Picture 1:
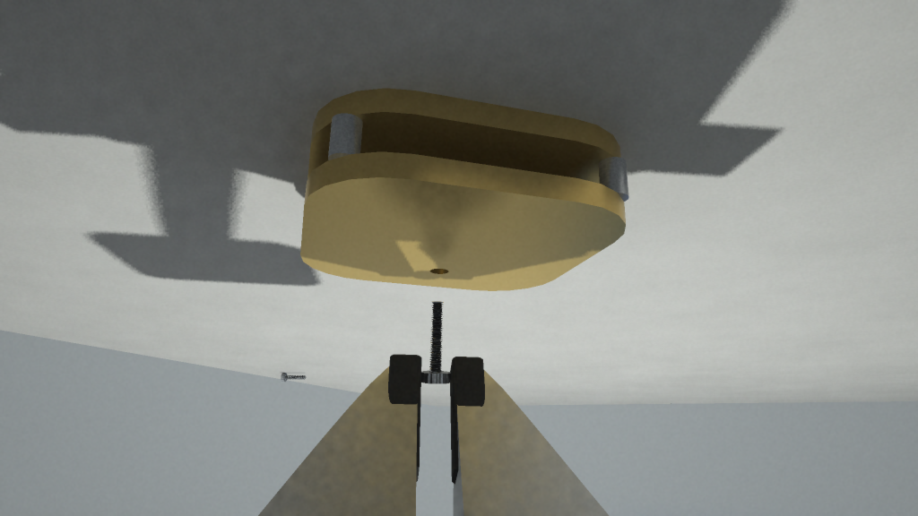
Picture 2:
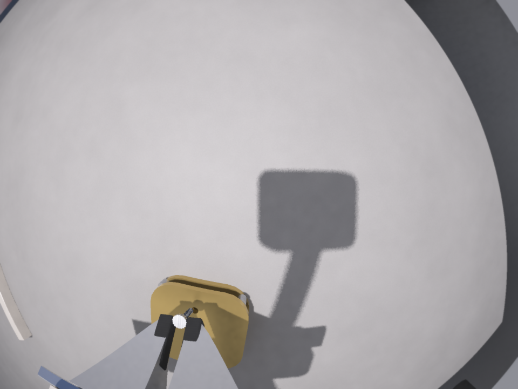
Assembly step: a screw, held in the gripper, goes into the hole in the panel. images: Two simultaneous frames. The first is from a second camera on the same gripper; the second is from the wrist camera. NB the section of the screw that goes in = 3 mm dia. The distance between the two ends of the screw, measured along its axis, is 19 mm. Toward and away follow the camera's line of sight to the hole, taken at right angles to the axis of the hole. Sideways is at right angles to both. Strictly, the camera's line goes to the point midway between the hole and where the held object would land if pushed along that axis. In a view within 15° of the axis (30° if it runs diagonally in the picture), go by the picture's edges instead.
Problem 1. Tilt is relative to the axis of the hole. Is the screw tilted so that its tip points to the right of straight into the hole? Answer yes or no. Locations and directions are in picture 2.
yes
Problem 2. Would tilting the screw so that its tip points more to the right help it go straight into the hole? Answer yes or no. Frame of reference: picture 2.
no
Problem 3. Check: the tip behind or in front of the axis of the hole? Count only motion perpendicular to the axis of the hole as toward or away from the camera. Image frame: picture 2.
in front
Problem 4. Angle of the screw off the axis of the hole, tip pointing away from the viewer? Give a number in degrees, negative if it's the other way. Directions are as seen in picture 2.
+10.8
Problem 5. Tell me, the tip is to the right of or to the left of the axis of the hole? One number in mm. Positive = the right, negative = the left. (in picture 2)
-1.9
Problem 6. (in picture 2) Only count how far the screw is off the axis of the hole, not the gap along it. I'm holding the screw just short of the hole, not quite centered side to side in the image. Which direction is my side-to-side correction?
Rightward.
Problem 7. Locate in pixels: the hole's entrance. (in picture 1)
[439, 271]
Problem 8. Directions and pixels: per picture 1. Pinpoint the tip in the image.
[437, 301]
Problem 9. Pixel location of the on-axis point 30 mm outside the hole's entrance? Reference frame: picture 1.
[435, 403]
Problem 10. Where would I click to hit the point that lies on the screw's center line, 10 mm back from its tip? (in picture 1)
[436, 344]
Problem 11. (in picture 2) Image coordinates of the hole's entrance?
[194, 310]
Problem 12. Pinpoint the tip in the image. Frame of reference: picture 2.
[190, 310]
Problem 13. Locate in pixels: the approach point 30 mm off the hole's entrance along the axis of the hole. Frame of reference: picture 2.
[179, 341]
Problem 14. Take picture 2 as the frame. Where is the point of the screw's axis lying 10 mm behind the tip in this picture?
[185, 316]
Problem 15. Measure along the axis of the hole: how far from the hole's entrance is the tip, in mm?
6.3 mm
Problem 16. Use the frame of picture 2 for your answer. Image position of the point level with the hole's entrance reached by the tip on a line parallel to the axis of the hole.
[193, 304]
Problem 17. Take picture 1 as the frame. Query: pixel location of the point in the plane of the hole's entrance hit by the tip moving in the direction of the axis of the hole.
[438, 275]
